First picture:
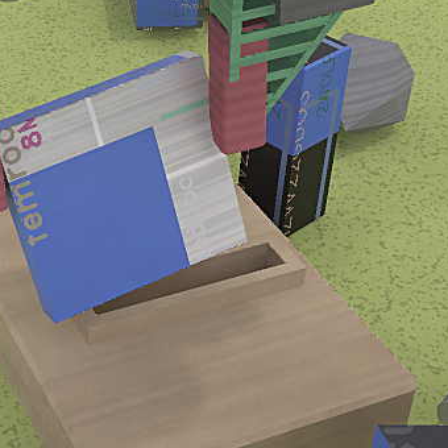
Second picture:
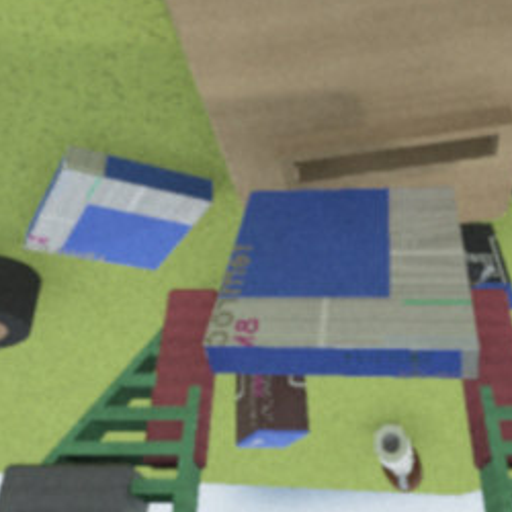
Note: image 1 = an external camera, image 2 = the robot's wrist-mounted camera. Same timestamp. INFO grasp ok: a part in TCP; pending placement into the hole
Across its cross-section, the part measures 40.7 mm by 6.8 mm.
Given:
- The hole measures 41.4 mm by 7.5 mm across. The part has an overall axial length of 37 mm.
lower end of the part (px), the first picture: (146, 277)
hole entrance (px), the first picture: (185, 276)
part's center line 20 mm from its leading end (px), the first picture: (118, 180)
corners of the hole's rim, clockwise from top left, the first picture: (81, 291), (267, 241), (285, 262), (96, 314)
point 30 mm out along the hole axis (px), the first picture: (194, 147)
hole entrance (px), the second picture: (397, 159)
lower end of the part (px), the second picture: (351, 201)
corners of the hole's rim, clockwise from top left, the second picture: (294, 162), (499, 134), (495, 156), (299, 183)
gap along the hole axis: 6 mm
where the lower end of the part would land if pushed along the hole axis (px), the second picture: (347, 177)
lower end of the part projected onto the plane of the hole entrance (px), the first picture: (145, 301)
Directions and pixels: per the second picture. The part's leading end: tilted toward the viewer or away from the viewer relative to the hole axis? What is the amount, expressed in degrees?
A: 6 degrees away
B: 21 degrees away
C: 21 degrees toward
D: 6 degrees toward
B
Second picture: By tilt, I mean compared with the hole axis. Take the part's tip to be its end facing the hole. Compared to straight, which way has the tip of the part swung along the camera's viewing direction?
Away from the camera
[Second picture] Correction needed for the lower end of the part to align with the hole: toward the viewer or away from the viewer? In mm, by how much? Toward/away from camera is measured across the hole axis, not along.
3 mm toward
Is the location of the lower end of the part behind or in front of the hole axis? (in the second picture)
behind
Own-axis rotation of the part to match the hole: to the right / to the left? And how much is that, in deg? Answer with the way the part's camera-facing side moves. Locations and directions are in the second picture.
0 degrees
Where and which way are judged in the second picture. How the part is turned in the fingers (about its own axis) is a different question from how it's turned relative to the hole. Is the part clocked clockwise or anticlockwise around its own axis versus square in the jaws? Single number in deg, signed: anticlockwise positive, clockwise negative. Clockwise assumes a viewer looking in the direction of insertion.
6
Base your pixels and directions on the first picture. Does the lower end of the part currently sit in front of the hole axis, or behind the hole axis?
in front
